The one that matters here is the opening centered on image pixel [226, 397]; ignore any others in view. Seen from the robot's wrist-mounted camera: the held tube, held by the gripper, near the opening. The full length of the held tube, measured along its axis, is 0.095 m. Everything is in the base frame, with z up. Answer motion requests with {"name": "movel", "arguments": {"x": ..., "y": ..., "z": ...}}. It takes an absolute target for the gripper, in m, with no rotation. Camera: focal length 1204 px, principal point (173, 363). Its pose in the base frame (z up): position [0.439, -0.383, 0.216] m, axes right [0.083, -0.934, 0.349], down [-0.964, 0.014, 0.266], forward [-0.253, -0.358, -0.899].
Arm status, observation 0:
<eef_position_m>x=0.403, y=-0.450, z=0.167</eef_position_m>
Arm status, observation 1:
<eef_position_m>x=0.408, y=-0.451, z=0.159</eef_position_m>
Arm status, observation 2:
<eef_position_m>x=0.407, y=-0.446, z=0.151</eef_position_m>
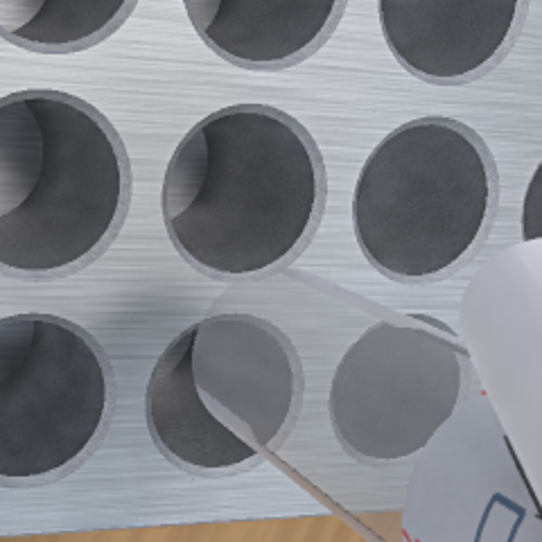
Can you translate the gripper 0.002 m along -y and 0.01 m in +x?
{"name": "movel", "arguments": {"x": 0.417, "y": -0.448, "z": 0.151}}

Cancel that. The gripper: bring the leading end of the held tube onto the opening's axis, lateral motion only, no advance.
{"name": "movel", "arguments": {"x": 0.392, "y": -0.455, "z": 0.151}}
